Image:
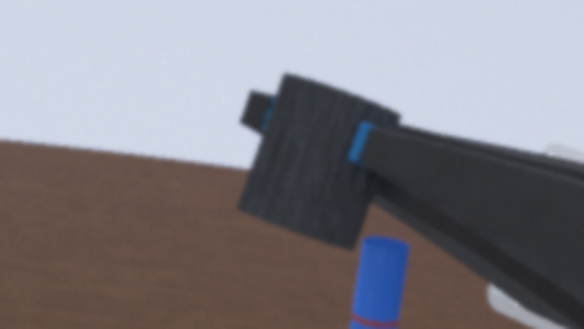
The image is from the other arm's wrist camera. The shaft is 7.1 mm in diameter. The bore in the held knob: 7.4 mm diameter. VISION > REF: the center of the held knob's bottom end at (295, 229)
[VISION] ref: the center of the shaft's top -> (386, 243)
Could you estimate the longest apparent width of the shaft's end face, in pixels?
47
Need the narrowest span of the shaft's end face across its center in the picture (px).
12
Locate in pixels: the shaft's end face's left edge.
(362, 239)
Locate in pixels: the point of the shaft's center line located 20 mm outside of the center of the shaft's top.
(403, 112)
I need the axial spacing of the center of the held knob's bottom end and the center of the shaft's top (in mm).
3
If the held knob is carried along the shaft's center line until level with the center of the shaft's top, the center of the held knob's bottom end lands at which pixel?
(293, 248)
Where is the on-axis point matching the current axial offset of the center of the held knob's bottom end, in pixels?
(388, 225)
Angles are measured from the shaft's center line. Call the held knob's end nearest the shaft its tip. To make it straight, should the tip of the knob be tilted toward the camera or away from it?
The tip should be tilted 12° away from the camera.
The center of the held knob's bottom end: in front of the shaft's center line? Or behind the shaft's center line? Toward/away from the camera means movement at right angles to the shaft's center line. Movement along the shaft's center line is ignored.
in front
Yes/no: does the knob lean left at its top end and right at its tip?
no
